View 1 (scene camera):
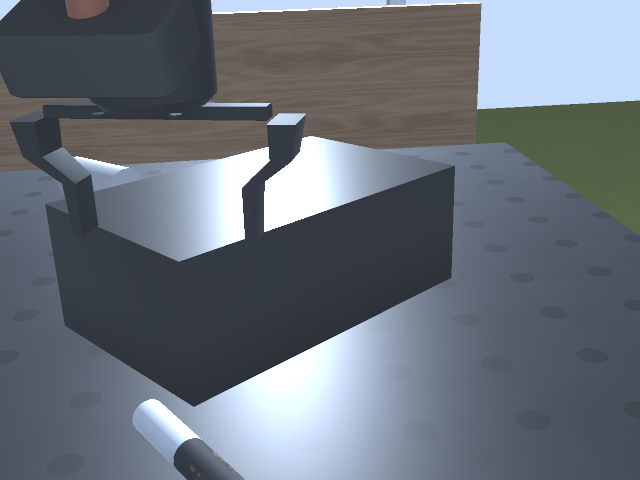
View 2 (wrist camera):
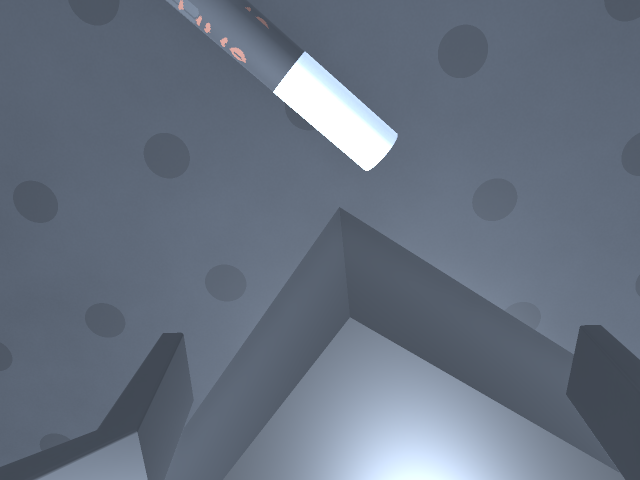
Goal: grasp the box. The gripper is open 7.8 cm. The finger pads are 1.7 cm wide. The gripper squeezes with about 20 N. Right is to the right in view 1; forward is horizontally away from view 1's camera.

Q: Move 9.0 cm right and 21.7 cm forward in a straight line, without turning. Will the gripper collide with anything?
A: No
